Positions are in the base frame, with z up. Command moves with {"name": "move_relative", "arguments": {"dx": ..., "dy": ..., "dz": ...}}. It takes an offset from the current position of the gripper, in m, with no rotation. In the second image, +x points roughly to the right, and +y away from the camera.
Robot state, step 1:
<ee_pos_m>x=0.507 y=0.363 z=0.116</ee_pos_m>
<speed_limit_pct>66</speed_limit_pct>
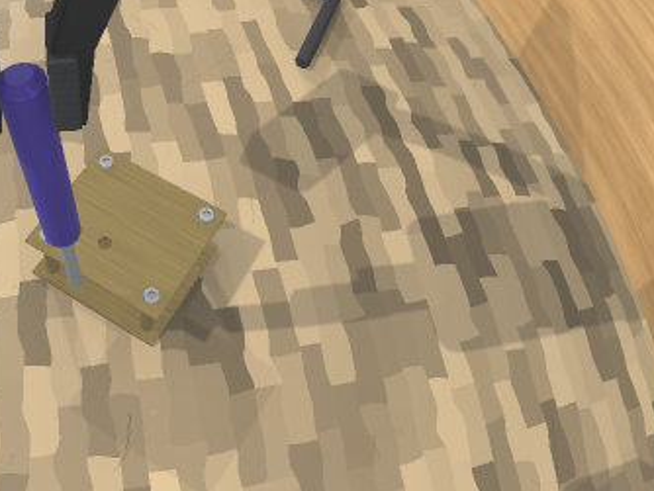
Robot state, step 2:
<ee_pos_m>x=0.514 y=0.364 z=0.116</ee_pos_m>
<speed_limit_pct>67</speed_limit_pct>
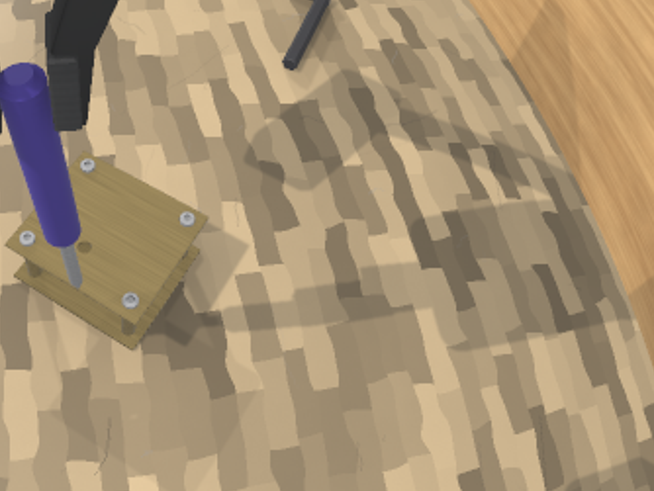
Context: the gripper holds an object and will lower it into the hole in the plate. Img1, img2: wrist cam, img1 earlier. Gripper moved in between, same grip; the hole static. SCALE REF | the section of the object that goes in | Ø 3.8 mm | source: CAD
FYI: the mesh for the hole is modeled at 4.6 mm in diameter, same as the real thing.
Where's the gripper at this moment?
x=0.514 y=0.364 z=0.116
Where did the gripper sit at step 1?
x=0.507 y=0.363 z=0.116
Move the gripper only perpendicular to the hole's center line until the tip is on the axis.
{"name": "move_relative", "arguments": {"dx": 0.004, "dy": 0.020, "dz": 0.000}}
